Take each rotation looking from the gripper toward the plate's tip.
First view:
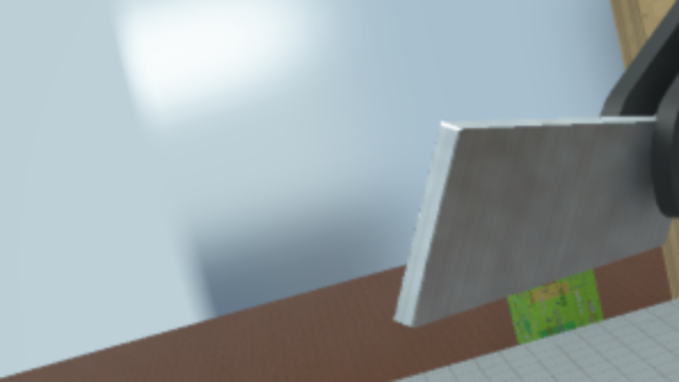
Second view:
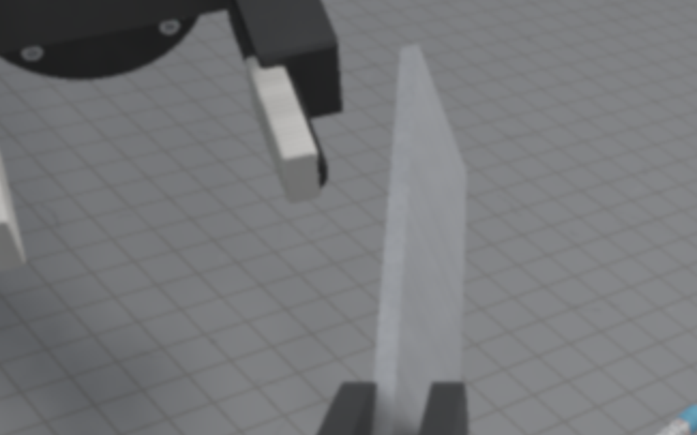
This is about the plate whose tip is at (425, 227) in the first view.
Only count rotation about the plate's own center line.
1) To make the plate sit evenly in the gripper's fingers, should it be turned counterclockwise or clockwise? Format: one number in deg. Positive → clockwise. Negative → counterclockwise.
14
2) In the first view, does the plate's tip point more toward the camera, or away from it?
Toward
